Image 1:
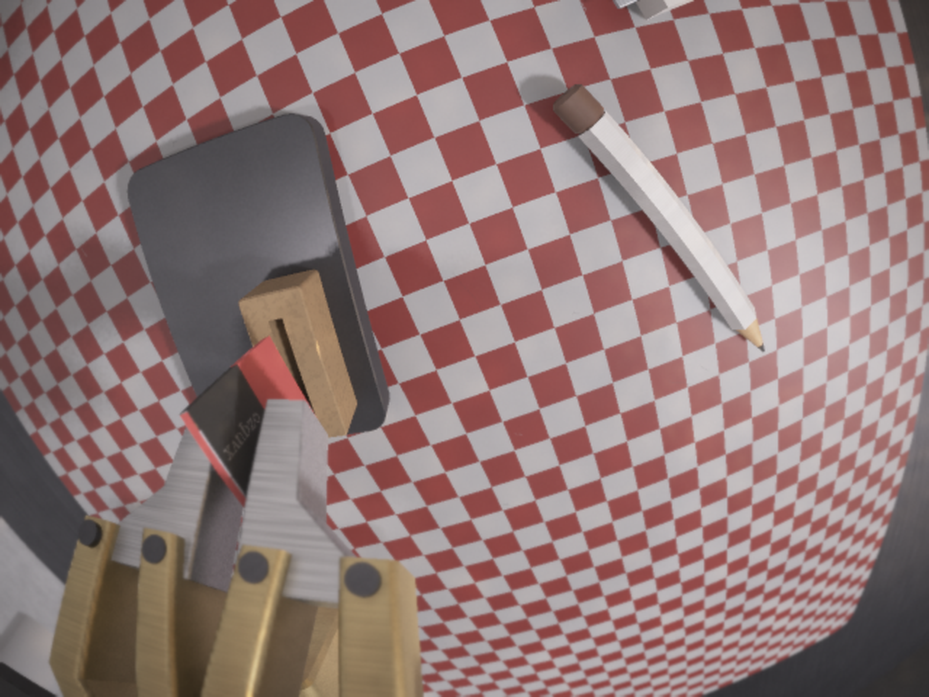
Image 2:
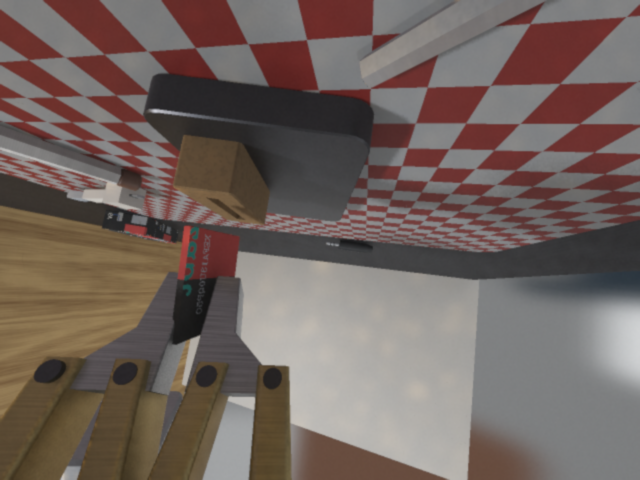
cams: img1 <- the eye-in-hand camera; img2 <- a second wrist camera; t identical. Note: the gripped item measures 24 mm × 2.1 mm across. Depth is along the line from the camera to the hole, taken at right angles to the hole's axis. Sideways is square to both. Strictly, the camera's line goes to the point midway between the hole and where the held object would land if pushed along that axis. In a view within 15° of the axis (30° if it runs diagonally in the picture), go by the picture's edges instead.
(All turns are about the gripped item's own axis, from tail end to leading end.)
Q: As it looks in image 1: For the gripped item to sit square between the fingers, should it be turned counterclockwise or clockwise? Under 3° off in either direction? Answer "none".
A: clockwise
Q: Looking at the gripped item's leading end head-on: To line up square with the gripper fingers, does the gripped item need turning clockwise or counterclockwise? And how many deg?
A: 21° counterclockwise
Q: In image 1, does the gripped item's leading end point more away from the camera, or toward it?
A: away
